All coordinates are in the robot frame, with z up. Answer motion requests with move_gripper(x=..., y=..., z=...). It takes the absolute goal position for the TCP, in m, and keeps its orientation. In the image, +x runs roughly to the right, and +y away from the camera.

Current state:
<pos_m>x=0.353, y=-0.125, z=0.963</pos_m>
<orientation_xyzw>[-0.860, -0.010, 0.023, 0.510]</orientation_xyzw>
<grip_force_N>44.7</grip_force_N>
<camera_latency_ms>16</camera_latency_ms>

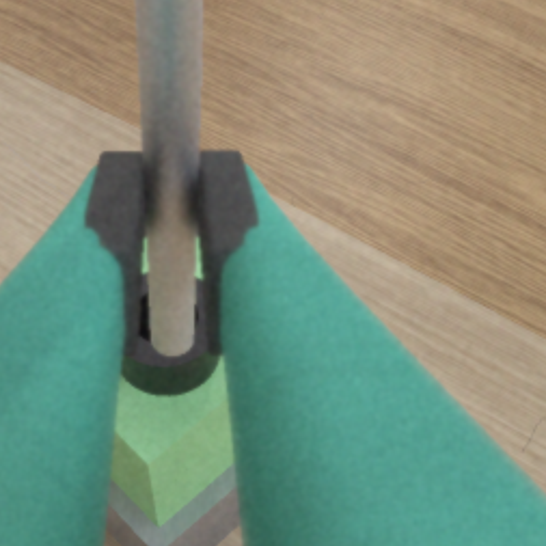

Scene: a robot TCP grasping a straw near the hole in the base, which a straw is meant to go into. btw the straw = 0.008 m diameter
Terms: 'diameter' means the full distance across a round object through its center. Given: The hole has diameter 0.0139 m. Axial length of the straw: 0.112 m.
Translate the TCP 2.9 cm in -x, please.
move_gripper(x=0.324, y=-0.125, z=0.963)
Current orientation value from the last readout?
[-0.860, -0.010, 0.023, 0.510]
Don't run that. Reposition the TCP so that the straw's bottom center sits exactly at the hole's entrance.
move_gripper(x=0.351, y=-0.114, z=0.953)
